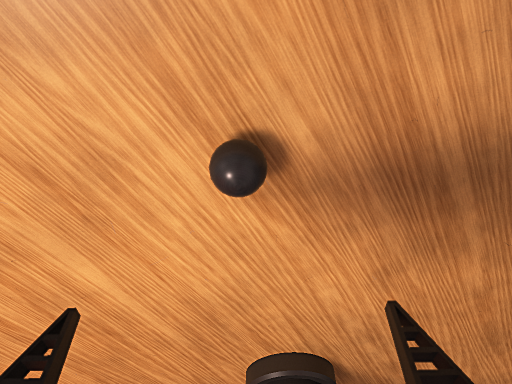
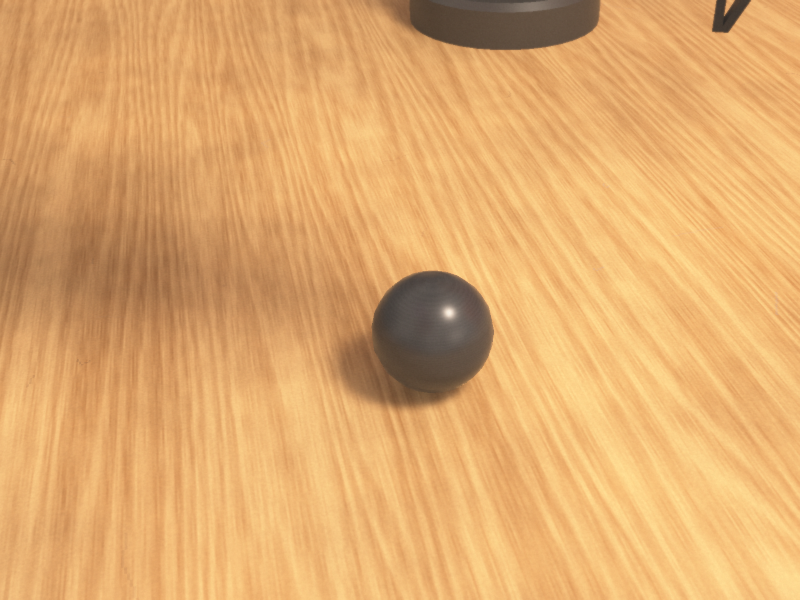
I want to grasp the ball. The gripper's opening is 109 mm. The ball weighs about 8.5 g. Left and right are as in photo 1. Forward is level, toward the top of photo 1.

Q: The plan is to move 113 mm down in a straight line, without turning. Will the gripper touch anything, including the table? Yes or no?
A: Yes
